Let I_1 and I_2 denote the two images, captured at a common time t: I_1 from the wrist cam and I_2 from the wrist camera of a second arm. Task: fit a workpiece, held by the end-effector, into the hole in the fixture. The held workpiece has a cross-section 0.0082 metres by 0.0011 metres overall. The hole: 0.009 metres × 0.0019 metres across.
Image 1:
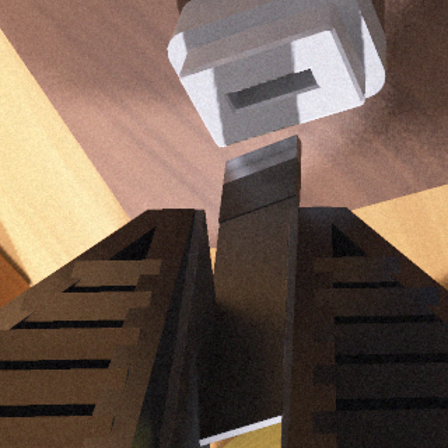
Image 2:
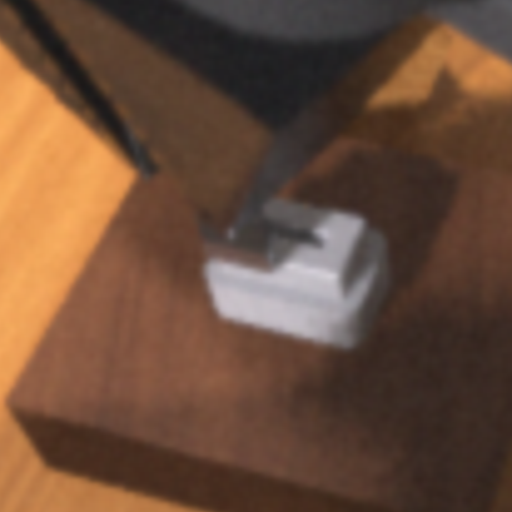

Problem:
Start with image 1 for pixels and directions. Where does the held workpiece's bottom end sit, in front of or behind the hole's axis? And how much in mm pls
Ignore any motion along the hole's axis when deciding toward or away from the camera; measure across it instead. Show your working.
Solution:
Image 1: tip at [263, 151], hole at [271, 91]
Image 2: tip at [241, 263], hole at [290, 232]
Let g be the gap along the axis, d the offset away from image 1's camera, and s the offset to the right in image 1
s ≈ 0.3 mm
In image 1 it looks 6.3 mm out along the axis: 0.53 g + 0.85 d = 6.3
In image 2 it looks -2.3 mm out along the axis: 0.62 g - 0.32 d - 0.72 s = -2.3
Solving: g = 0.4 mm, d = 7.2 mm
Answer: behind, 7.2 mm
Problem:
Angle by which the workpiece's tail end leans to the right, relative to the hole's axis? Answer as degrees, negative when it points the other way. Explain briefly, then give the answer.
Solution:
Tip at [263, 151]
30 mm back along its center line: [247, 371]
If it were straight, that would be at [221, 370]
The difference has a component of 25.7 px to the right
At about 12.65 px/mm, that's 25.7 / 12.65 = 2.0 mm
Its tail end leans asin(2.0 / 30) = 4° that way, so its tip points to the left
Answer: 4
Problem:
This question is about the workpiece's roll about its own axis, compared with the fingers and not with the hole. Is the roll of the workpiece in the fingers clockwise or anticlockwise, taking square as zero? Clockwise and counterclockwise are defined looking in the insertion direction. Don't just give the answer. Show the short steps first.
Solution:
Across its tip, its midline runs from [228, 165] to [299, 138]
Square in the fingers, that would run from [223, 152] to [303, 151]
So it's rolled about 24° anticlockwise
Answer: anticlockwise
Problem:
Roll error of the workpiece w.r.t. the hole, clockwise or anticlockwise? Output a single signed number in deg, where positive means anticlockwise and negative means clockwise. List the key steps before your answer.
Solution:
Across its tip, its midline runs from [228, 165] to [299, 138]
Matched to the hole, that would run from [227, 163] to [300, 139]
So it's rolled about 2° anticlockwise
Answer: 2
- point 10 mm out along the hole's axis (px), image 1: [260, 148]
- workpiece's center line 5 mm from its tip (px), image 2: [236, 239]
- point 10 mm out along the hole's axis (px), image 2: [277, 180]
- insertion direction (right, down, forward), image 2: [0.02, 0.56, 0.83]
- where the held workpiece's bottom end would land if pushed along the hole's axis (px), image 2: [242, 265]
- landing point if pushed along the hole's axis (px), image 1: [263, 149]
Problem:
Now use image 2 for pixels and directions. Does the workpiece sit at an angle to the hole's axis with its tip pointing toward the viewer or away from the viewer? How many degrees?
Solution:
away, 3°
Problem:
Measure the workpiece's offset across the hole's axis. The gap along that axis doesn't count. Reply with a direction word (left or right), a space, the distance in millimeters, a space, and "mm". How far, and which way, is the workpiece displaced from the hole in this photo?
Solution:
left 6.6 mm
